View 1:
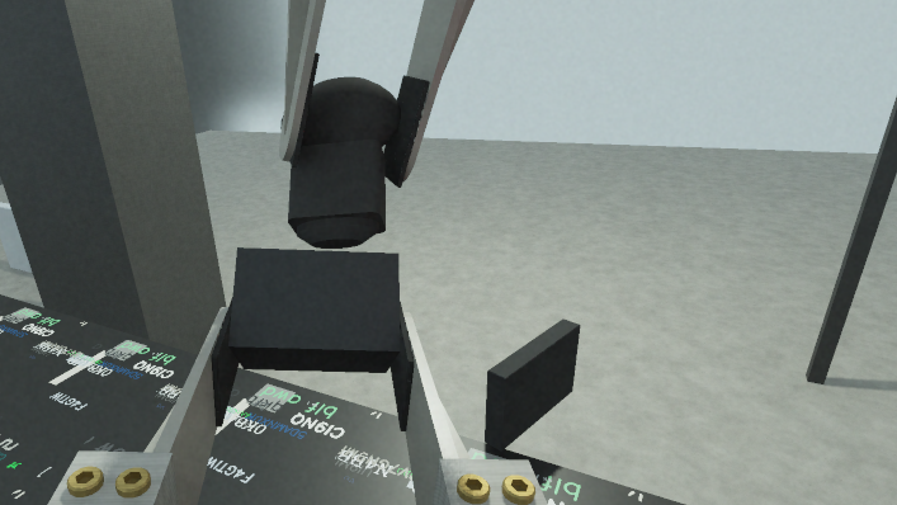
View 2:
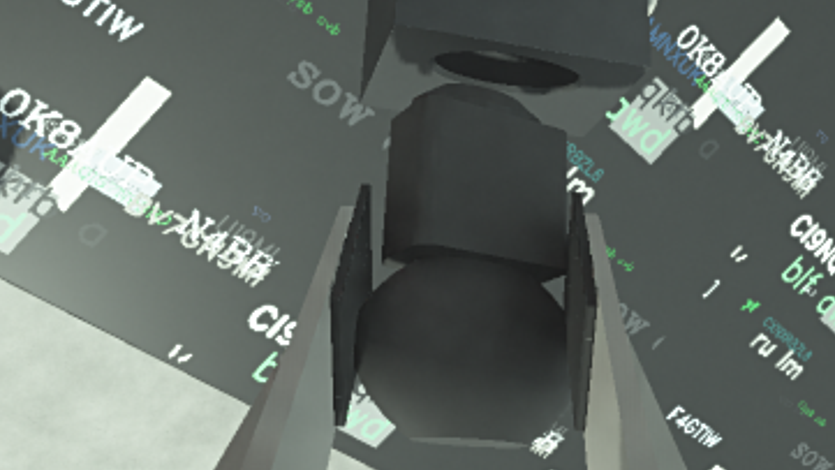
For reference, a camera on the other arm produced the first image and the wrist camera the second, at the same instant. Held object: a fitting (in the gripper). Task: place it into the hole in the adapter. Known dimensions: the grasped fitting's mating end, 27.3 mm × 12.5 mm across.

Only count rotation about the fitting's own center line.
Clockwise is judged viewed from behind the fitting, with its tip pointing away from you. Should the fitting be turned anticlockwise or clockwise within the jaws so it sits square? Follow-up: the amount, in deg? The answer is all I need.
30° anticlockwise
